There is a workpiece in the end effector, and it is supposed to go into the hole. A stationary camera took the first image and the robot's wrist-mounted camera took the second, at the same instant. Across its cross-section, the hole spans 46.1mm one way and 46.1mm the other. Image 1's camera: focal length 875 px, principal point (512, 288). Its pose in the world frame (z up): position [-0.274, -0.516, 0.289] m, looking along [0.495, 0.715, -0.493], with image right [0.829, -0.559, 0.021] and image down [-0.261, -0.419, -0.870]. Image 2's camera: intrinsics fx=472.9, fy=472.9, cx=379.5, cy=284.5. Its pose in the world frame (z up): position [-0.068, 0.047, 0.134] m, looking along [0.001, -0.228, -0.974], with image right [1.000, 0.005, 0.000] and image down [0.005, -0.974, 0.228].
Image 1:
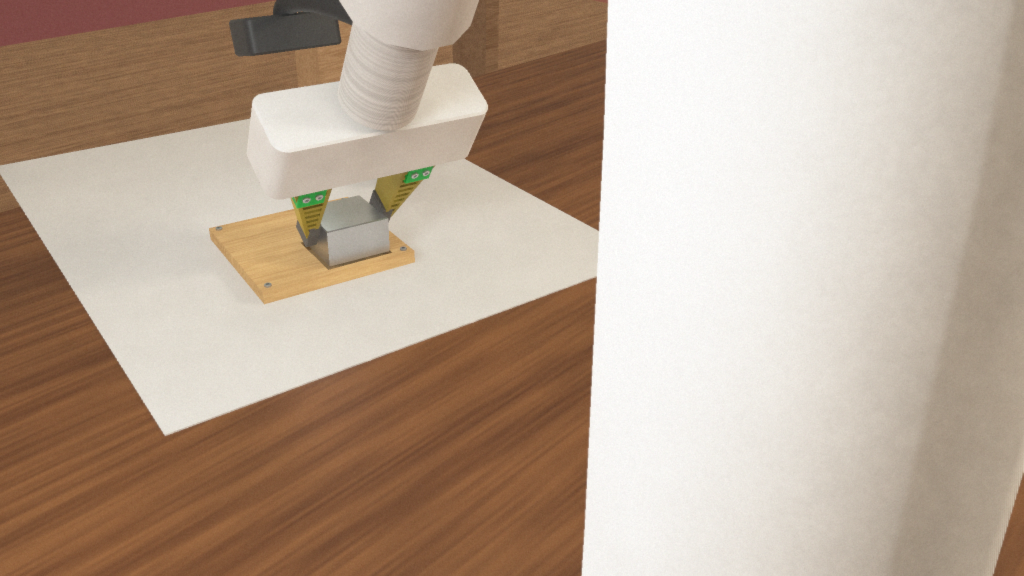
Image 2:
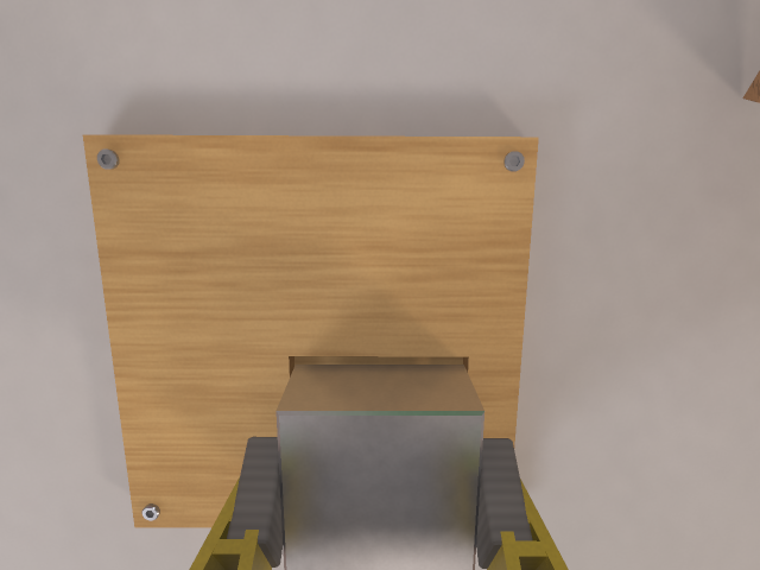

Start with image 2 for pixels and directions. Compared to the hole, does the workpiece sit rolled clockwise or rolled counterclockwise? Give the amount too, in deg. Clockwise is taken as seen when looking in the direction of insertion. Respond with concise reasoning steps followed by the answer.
Across its leading end, its midline runs from (301, 438) to (457, 438)
Matched to the hole, that would run from (301, 438) to (457, 438)
So it's rolled about 0°
Answer: 0 degrees
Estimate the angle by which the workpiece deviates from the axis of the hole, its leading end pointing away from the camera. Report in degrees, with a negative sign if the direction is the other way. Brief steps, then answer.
If it were straight, the workpiece would be seen about 31° from end-on
It's seen about 31° from end-on
Its rear end leans 31 - 31 = 0°
Answer: 0
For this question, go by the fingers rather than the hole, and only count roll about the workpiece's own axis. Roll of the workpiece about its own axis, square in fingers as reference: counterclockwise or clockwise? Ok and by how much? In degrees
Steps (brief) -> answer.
Across its leading end, its midline runs from (301, 438) to (457, 438)
Square in the fingers, that would run from (301, 438) to (457, 438)
So it's rolled about 0°
Answer: 0 degrees
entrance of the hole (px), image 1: (346, 247)
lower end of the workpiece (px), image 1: (346, 246)
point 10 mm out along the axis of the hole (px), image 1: (345, 234)
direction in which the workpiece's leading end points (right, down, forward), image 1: [-0.03, 0.87, 0.49]
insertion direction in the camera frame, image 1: [-0.02, 0.87, 0.49]
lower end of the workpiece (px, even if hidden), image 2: (379, 438)
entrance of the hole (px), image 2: (378, 437)
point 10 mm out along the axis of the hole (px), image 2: (378, 459)
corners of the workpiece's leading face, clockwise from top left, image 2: (298, 365), (460, 366), (453, 505), (304, 505)
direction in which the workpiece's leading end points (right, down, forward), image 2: [-0.01, -0.23, 0.97]
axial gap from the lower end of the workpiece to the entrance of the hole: 0.4 mm
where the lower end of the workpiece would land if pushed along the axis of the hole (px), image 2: (379, 437)
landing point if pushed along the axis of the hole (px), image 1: (346, 247)
